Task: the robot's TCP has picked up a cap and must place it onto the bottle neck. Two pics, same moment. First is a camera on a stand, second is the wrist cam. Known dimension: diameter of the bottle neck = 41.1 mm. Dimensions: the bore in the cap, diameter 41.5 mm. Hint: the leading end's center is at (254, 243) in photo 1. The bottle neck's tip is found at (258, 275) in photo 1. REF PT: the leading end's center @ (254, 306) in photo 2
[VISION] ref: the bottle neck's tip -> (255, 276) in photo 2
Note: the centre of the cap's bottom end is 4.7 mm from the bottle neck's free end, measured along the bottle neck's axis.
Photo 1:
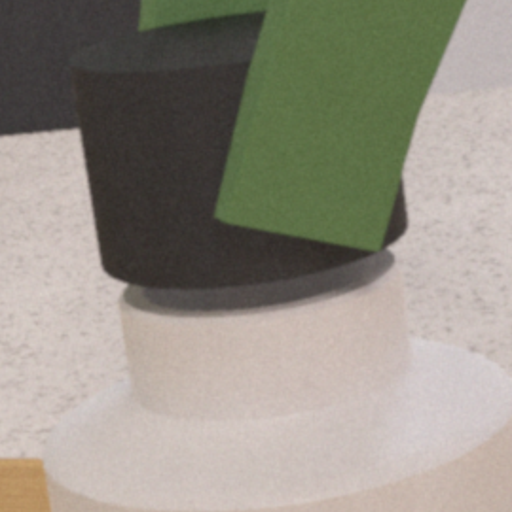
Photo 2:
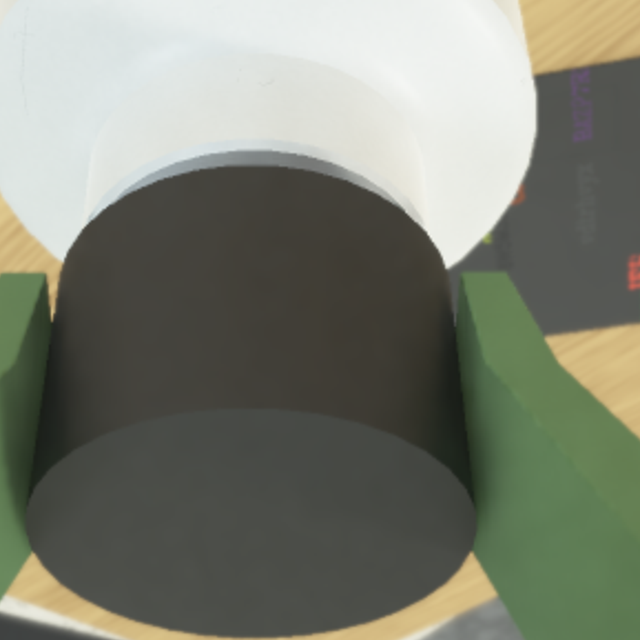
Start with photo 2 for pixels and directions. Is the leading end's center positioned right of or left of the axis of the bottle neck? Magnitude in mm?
left, 0.1 mm

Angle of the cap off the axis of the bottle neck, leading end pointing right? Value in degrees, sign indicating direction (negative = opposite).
0.0
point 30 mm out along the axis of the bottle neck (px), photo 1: (229, 71)
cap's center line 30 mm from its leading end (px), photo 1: (225, 39)
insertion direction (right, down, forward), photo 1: [0.14, 0.96, 0.23]
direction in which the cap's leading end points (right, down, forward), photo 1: [0.14, 0.96, 0.23]
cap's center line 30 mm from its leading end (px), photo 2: (251, 538)
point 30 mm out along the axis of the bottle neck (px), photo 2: (252, 498)
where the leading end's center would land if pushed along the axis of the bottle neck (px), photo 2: (255, 275)
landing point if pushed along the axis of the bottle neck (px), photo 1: (259, 274)
